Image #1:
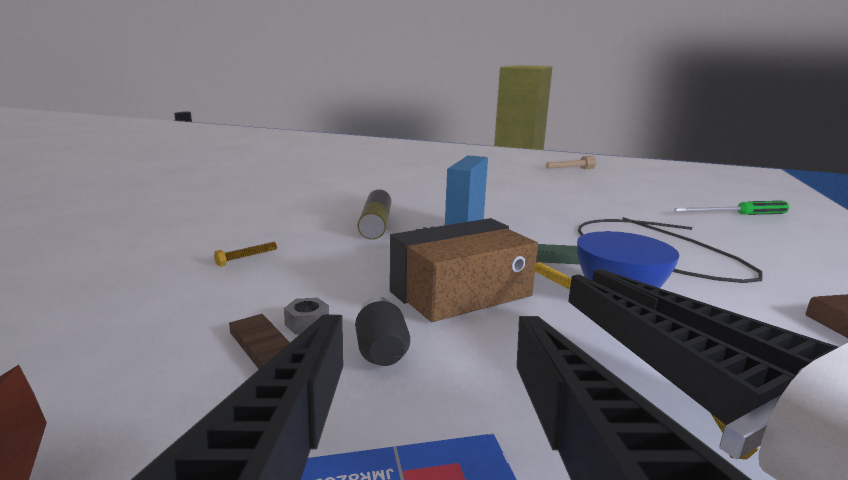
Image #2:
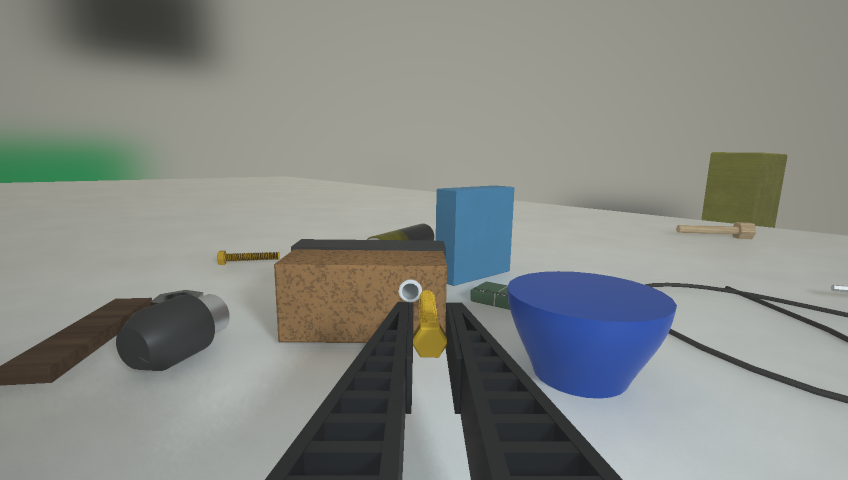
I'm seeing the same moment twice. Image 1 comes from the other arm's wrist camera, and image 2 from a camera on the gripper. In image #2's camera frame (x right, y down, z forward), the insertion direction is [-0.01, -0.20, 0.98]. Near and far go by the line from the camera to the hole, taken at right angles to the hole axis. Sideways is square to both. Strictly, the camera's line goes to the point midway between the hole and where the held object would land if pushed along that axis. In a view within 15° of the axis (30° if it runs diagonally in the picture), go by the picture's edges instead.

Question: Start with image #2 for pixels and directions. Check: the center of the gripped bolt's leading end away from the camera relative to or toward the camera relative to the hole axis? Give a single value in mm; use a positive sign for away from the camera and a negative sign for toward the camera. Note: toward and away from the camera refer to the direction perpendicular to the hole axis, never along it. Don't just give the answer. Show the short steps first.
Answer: Image #2: tip at [426, 297], hole at [410, 291]
Image #1: tip at [537, 267], hole at [519, 264]
Let g be the gap along the axis, d the offset away from image #2's camera, and s the offset to the right in image #2
s ≈ 6.4 mm
In image #2 it looks 1.8 mm out along the axis: 0.31 g + 0.95 d - 0.06 s = 1.8
In image #1 it looks 9.3 mm out along the axis: 0.73 g + 0.36 d + 0.58 s = 9.3
Solving: g = 7.8 mm, d = -0.2 mm
Final answer: -0.2
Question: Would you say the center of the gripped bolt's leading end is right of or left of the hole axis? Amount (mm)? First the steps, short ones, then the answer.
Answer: Tip at [426, 297], hole at [410, 291]
Gap along the axis ≈ 7.8 mm
Pushed straight in, it lands at [426, 290]
Its miss has a component of 16.2 px right
Scale that way ≈ 2.52 px/mm
Offset = 16.2 / 2.52 = 6.4 mm
Final answer: right, 6.4 mm
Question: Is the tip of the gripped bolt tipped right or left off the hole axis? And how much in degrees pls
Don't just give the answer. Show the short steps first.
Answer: Tip at [426, 297]
30 mm back along its center line: [428, 328]
If it were straight, that would be at [428, 328]
The difference has a component of 0.0 px right
At about 3.22 px/mm, that's 0.0 / 3.22 = 0.0 mm
Its back end leans asin(0.0 / 30) = 0° that way
Final answer: 0 deg
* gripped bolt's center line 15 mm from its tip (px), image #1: [557, 277]
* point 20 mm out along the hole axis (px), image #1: [544, 278]
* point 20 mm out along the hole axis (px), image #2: [409, 309]
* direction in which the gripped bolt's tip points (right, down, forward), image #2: [-0.01, -0.20, 0.98]
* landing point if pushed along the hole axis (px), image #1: [528, 262]
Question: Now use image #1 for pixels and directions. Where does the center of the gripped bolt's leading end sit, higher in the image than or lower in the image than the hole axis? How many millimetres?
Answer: higher, 3.5 mm
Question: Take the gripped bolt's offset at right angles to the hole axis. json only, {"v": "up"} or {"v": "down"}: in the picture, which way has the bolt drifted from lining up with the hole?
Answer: {"v": "up"}
